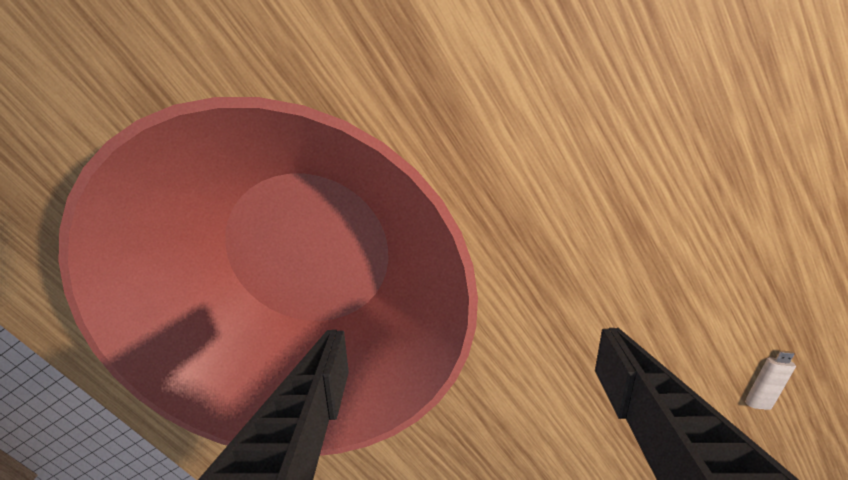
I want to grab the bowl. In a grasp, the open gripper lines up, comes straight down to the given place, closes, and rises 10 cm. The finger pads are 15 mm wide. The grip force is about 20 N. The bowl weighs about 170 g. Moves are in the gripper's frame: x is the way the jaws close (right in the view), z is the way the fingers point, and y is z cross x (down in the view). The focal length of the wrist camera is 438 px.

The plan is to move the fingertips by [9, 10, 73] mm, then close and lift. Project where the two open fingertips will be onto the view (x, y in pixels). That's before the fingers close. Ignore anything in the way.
[397, 264] and [557, 263]

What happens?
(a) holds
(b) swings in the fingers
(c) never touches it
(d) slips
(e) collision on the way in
b

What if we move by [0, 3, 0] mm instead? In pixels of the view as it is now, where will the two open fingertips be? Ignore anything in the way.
[347, 359] and [595, 358]

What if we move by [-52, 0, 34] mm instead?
[219, 290] and [416, 288]

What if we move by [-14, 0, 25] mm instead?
[318, 304] and [529, 302]

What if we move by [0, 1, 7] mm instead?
[351, 339] and [588, 337]

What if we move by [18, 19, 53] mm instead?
[418, 305] and [591, 303]

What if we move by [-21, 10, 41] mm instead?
[312, 303] and [498, 302]

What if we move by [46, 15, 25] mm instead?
[495, 338] and [701, 337]
